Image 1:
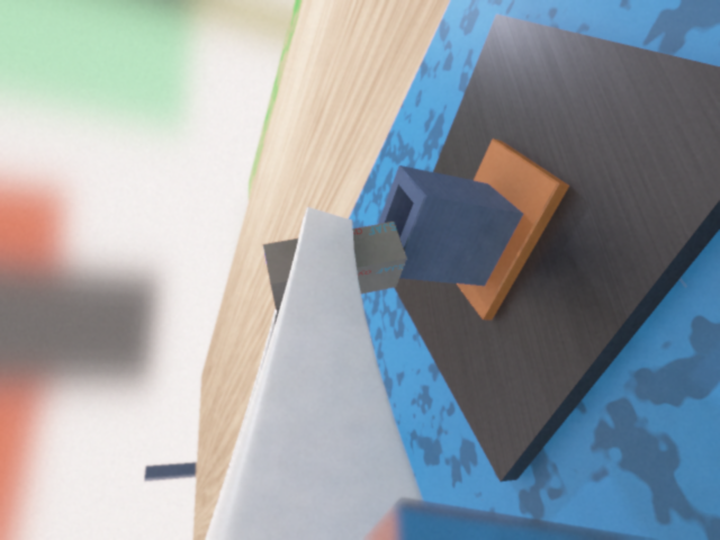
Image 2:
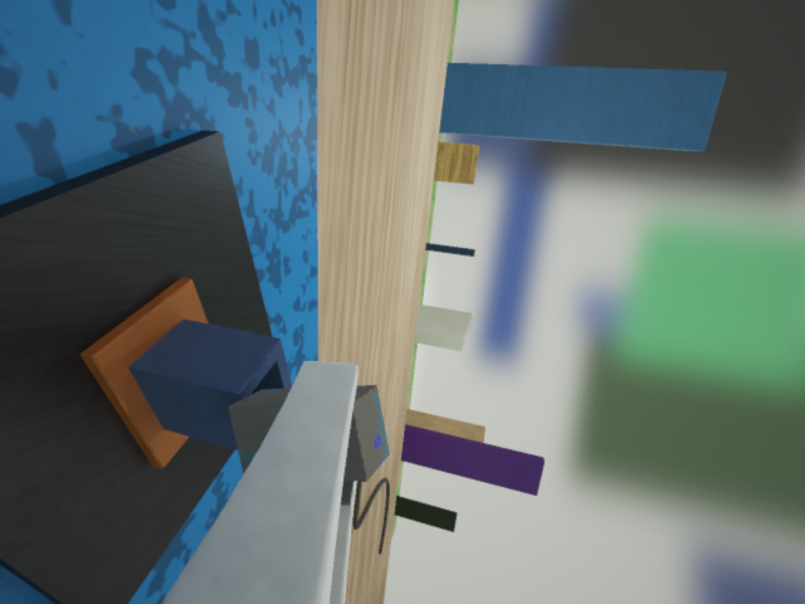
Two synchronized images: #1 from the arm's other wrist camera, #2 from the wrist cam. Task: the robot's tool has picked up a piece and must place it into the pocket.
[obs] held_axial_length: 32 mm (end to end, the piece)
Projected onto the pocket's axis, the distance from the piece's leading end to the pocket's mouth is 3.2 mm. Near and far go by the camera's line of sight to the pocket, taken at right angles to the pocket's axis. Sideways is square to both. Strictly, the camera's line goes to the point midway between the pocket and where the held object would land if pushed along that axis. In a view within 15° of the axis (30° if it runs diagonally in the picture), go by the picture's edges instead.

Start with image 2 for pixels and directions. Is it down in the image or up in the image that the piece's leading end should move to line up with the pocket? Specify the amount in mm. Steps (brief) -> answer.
Tip at (252,429), pocket at (271,397)
Gap along the axis ≈ 3.2 mm
Pushed straight in, it lands at (240,426)
Its miss has a component of 35.4 px down in the image
Scale that way ≈ 4.3 px/mm
Offset = 35.4 / 4.3 = 8.2 mm
=> up, 8.2 mm
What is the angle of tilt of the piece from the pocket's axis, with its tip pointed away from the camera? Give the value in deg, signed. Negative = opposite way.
17
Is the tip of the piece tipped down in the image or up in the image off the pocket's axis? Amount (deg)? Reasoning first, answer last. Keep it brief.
Tip at (252,429)
30 mm back along its center line: (365,430)
If it were straight, that would be at (375,462)
The difference has a component of 28.2 px up in the image
At about 5.12 px/mm, that's 28.2 / 5.12 = 5.5 mm
Its tail end leans asin(5.5 / 30) = 11° that way, so its tip points down in the image
=> down, 11 deg
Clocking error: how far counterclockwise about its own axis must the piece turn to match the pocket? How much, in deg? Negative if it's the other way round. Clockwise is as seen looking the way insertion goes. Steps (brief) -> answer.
Across its tip, its midline runs from (245,397) to (259,460)
Matched to the pocket, that would run from (235,406) to (268,450)
So it's rolled about 26° clockwise
=> 26
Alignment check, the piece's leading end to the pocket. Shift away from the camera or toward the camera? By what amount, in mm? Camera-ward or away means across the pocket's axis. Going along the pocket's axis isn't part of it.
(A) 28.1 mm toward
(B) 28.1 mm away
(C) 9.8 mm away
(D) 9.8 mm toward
C
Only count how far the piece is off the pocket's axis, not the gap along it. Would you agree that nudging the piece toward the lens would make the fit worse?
Yes
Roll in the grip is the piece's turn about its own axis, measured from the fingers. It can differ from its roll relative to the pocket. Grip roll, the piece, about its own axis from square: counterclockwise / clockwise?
clockwise
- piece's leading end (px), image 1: (395,255)
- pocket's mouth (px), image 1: (395,220)
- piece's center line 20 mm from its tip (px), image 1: (317,270)
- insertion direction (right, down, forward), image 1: [0.92, 0.09, 0.39]
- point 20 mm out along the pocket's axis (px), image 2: (342,414)
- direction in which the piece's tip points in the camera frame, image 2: [-0.91, 0.12, 0.41]
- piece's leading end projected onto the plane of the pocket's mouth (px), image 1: (406,256)
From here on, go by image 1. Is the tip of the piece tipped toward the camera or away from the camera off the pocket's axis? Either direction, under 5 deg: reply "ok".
toward
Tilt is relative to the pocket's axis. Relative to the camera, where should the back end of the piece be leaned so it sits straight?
Toward the camera
